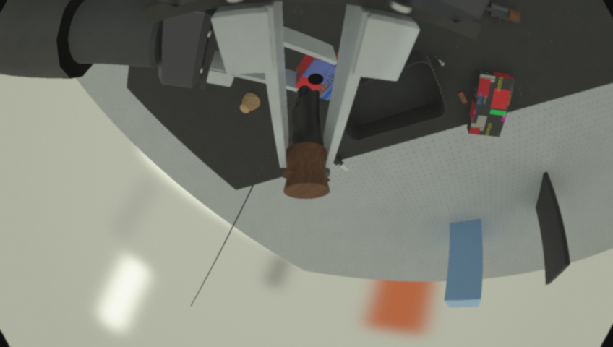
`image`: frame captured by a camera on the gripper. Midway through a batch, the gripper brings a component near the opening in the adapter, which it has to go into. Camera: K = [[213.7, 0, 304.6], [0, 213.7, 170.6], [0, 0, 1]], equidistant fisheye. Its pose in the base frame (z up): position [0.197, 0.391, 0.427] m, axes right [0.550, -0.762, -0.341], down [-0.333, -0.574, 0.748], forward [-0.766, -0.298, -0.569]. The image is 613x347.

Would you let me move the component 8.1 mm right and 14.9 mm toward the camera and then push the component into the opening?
No. That move goes the wrong way. Shift the component 8.1 mm right and 14.9 mm away from the camera. Then guide it straight in.

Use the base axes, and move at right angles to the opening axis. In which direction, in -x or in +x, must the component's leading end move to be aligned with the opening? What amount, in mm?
7.6 mm -x

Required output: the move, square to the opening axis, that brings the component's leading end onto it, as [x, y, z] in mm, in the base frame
[-7.6, -14.0, -6.0]

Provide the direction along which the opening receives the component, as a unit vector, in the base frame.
[0.00, 0.39, -0.92]

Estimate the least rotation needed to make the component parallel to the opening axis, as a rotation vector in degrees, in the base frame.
[0, -2, -1]

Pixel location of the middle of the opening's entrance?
(315, 79)

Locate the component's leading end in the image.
(304, 89)

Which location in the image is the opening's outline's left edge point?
(307, 79)

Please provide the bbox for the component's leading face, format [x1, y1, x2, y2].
[299, 85, 310, 92]

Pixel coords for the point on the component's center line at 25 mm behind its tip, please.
(305, 116)

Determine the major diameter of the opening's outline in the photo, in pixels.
16

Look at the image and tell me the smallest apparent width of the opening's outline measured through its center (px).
12

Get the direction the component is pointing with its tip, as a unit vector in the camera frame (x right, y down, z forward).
[-0.01, -0.91, 0.42]

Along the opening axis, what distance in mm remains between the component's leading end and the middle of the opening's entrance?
27.2 mm

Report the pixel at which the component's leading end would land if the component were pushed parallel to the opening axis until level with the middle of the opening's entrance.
(305, 65)

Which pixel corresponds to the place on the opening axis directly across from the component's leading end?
(316, 103)

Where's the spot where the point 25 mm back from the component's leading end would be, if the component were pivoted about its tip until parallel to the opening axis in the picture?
(304, 116)
